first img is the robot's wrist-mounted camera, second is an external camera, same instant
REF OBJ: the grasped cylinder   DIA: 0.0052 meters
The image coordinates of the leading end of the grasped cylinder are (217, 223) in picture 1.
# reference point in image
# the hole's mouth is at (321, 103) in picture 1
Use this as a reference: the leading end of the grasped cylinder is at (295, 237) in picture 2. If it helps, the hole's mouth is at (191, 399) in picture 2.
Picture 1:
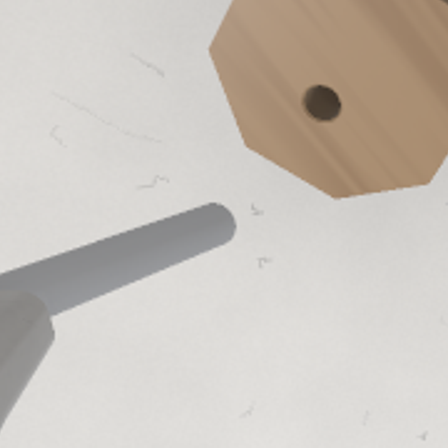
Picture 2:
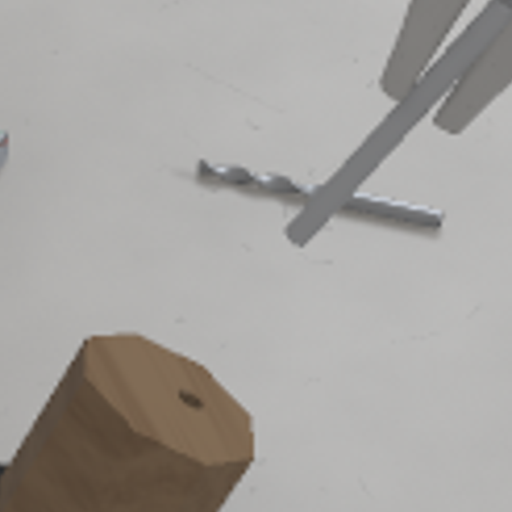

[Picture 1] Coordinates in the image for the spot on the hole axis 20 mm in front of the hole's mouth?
(275, 151)
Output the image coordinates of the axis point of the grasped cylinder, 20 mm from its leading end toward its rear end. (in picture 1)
(108, 264)
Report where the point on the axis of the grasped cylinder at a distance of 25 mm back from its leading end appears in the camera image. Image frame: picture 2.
(371, 153)
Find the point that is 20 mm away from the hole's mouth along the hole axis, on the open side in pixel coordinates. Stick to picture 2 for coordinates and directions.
(241, 321)
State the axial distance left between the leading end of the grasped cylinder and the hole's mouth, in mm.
40.2
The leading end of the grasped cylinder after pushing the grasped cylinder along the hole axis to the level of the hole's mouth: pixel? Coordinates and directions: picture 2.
(191, 396)
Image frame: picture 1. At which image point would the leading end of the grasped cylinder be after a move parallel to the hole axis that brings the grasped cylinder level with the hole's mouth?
(323, 111)
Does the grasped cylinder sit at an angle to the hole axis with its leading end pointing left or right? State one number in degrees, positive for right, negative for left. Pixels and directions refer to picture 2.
-8
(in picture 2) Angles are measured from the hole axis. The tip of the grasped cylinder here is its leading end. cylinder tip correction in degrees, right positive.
8
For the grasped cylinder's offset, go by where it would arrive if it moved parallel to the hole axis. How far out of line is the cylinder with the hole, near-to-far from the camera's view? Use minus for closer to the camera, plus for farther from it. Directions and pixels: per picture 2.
+1.2 mm
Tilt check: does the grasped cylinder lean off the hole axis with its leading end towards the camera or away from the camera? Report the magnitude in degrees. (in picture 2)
13 degrees away
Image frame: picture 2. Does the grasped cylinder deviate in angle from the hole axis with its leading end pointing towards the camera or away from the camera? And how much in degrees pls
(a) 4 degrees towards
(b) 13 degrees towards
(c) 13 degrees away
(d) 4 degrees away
c
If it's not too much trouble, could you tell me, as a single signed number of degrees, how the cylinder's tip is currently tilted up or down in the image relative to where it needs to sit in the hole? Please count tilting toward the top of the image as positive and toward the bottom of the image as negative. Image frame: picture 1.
-14°
